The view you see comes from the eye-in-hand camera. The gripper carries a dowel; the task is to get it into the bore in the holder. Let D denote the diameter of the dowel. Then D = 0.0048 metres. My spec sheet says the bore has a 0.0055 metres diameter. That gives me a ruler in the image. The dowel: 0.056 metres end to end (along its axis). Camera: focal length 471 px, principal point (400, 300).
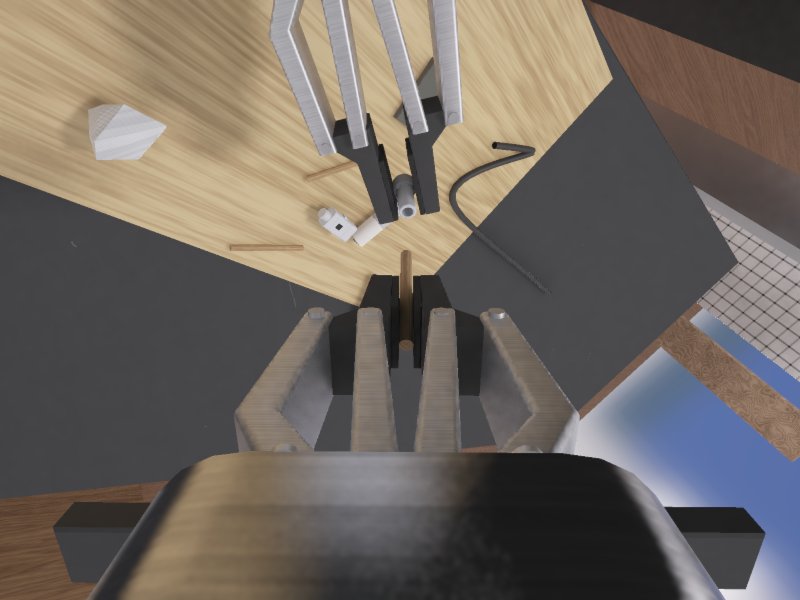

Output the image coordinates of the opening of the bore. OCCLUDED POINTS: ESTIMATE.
(407, 212)
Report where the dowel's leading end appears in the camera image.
(406, 254)
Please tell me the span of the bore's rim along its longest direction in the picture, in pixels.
12 px
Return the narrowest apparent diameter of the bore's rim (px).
9 px
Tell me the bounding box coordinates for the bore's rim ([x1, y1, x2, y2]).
[402, 207, 413, 216]
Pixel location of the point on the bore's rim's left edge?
(402, 212)
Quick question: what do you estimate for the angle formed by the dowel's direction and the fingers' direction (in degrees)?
17°
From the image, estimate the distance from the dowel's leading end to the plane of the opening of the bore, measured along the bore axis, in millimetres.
30.2 mm
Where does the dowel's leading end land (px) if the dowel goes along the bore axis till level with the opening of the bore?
(400, 209)
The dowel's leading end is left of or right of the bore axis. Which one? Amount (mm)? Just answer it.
Left, 3.2 mm
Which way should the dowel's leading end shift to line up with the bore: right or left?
Right
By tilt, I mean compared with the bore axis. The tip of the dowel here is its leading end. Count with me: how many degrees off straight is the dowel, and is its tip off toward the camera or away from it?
12 degrees, away from the camera.
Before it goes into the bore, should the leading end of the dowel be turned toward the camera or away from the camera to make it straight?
toward
